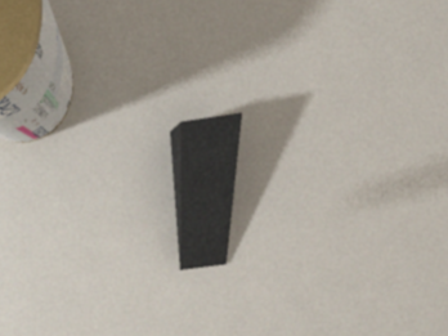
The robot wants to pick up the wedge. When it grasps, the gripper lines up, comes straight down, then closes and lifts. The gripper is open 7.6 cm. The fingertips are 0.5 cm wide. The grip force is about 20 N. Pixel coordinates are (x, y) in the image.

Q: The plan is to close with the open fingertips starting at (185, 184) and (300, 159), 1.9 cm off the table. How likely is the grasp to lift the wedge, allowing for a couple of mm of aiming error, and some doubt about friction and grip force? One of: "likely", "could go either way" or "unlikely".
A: unlikely
